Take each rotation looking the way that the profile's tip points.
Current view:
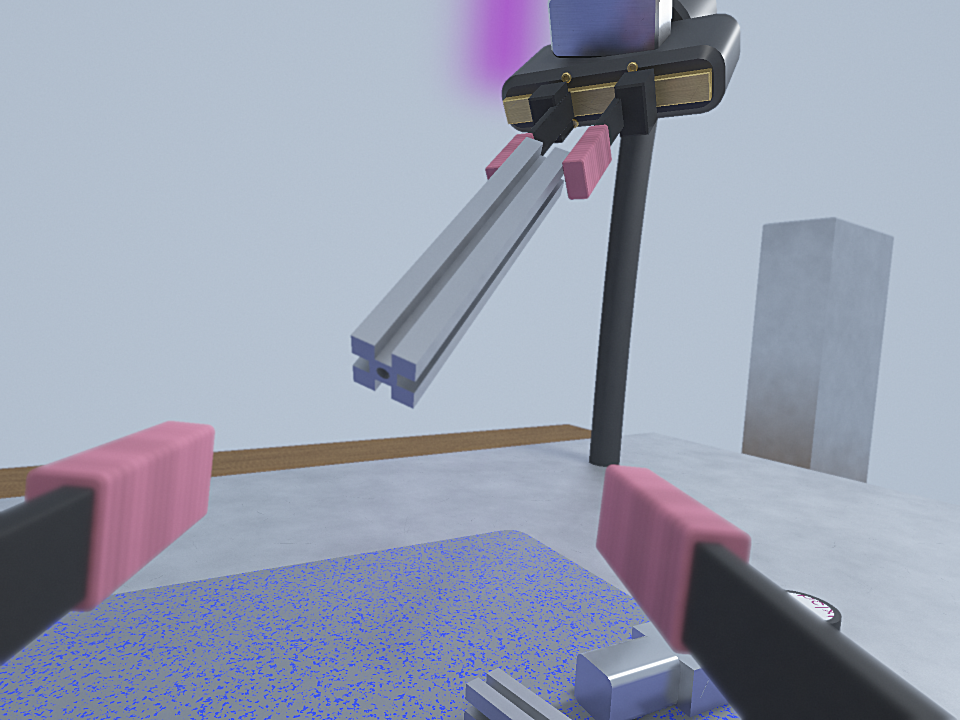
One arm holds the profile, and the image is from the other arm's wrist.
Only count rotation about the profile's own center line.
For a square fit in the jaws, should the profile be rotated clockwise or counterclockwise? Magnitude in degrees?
24° clockwise

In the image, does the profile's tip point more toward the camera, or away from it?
Toward
